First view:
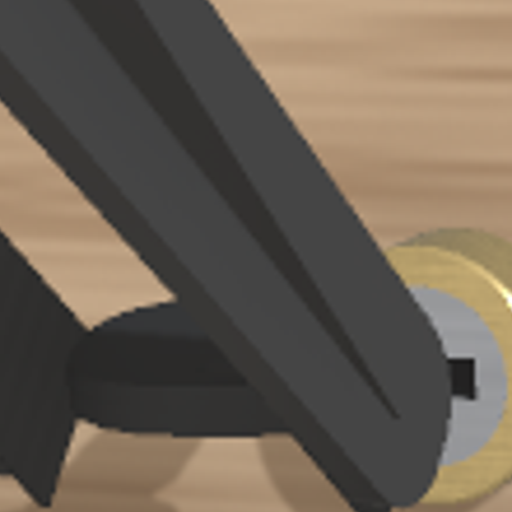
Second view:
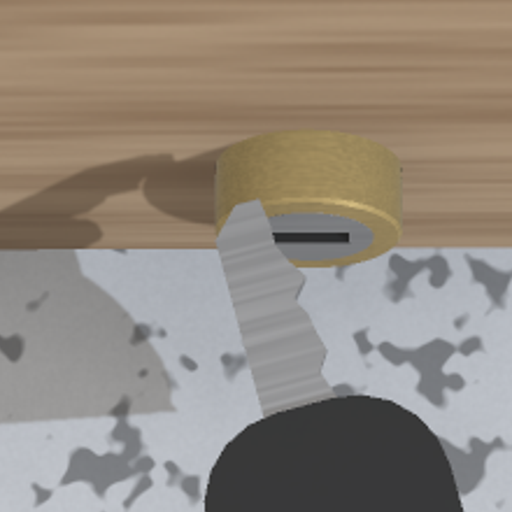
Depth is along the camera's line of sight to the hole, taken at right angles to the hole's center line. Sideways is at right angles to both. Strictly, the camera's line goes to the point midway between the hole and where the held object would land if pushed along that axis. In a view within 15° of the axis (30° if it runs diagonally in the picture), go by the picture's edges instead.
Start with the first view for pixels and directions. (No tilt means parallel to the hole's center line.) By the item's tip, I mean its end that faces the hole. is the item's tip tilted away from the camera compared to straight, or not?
yes
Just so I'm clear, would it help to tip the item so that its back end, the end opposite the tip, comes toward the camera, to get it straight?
No
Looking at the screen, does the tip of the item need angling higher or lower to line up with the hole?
Lower
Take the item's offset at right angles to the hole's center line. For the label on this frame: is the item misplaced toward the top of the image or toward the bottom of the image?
Top
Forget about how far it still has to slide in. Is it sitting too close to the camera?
No
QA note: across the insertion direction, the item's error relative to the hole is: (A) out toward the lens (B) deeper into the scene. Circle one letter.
B
